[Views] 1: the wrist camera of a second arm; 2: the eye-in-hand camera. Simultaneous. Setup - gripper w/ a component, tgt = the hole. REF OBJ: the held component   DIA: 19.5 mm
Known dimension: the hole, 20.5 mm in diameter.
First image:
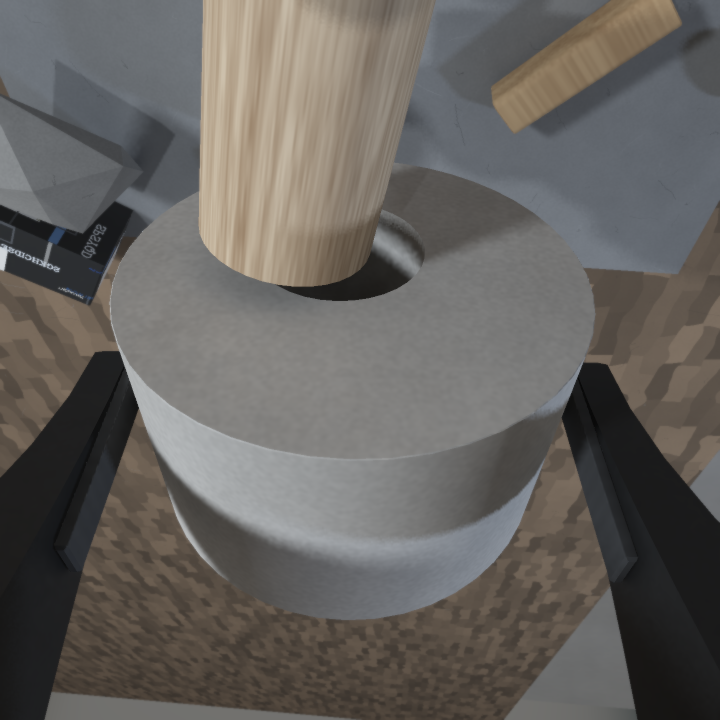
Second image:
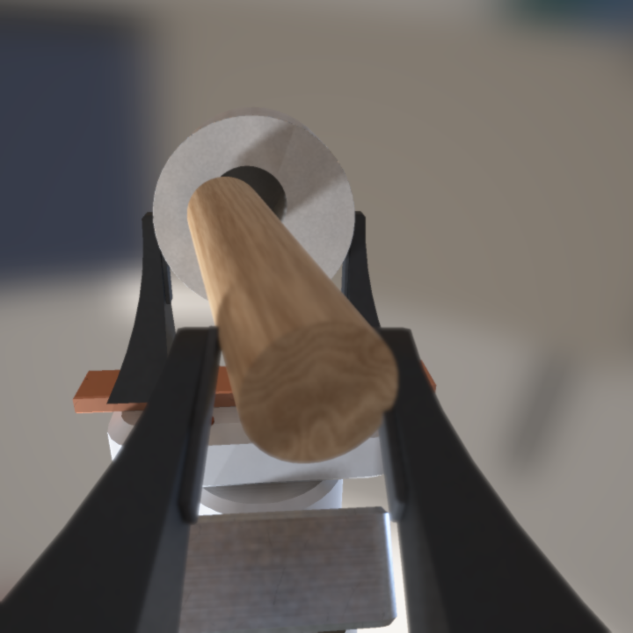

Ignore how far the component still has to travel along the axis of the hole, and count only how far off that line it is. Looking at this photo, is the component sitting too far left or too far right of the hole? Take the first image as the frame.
It's sitting too far left.

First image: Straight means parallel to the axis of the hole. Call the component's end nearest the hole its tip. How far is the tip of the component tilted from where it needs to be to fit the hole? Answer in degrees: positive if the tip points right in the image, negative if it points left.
-10.0°

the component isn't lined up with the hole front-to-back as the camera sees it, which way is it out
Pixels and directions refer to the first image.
forward, toward the camera
